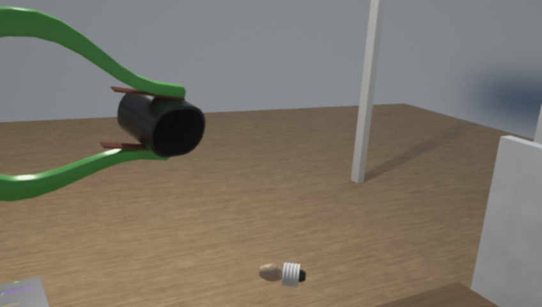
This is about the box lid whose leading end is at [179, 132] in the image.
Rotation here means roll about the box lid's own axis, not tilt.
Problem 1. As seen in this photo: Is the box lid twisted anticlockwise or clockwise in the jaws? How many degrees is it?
anticlockwise, 5.7 deg
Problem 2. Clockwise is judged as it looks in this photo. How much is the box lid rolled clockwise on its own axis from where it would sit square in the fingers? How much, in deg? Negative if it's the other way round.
-5.7
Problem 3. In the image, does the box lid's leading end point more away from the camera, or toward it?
toward
